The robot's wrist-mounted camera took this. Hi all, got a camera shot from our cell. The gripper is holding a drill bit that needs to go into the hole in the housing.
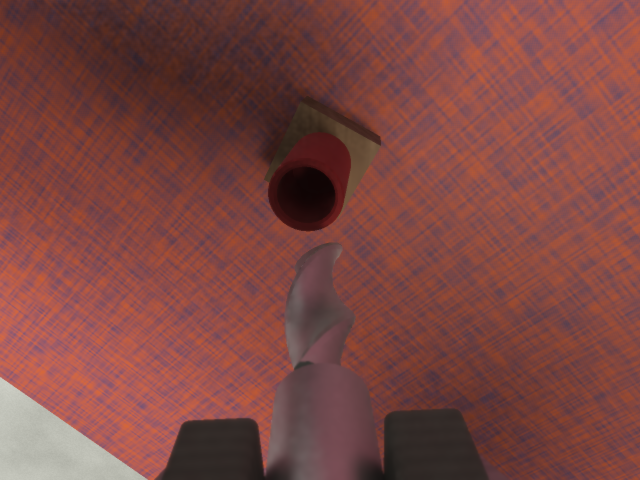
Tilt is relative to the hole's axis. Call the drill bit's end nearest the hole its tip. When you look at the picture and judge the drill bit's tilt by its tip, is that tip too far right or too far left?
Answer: The tip is too far left.
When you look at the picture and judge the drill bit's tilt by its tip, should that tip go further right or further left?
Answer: The tip should go further right.
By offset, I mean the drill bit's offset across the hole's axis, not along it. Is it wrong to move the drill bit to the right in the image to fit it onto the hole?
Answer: Yes
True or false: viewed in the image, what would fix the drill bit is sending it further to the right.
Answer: False
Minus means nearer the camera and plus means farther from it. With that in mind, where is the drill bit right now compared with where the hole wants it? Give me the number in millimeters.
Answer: +13.2 mm
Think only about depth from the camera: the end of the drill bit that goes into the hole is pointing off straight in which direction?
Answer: Away from the camera
